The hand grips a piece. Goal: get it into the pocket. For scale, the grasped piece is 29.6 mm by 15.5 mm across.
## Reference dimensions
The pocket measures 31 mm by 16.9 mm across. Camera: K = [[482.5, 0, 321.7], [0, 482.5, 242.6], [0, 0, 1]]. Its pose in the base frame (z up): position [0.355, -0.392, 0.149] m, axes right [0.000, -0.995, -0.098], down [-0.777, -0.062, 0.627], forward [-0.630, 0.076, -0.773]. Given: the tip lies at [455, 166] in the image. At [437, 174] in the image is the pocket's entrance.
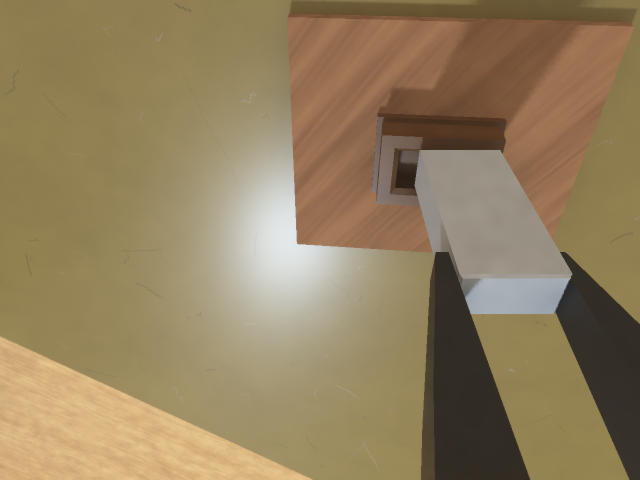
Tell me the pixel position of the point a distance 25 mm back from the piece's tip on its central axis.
[471, 204]
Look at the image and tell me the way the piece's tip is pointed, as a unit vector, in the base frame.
[0.01, 0.10, -1.00]
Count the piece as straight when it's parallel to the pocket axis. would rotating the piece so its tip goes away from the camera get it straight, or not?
yes
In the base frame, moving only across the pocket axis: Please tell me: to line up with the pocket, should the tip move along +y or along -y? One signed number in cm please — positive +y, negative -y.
0.61
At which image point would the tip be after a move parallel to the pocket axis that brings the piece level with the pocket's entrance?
[455, 164]
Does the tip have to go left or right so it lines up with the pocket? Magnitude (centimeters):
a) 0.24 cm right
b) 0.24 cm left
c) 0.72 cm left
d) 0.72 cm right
c
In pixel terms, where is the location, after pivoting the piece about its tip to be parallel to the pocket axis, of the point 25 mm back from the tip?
[464, 204]
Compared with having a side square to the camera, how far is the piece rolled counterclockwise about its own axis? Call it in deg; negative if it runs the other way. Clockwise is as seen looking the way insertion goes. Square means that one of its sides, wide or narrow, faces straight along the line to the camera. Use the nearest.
-28.3
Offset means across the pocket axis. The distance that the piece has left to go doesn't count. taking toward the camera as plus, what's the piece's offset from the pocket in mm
+2.4 mm
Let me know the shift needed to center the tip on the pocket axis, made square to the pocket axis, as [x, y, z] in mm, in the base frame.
[-4.5, 6.1, 0.0]
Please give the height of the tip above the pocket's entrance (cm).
0.16
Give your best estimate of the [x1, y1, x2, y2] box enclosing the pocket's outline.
[395, 153, 482, 194]
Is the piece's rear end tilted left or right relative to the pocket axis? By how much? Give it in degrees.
5.2° right
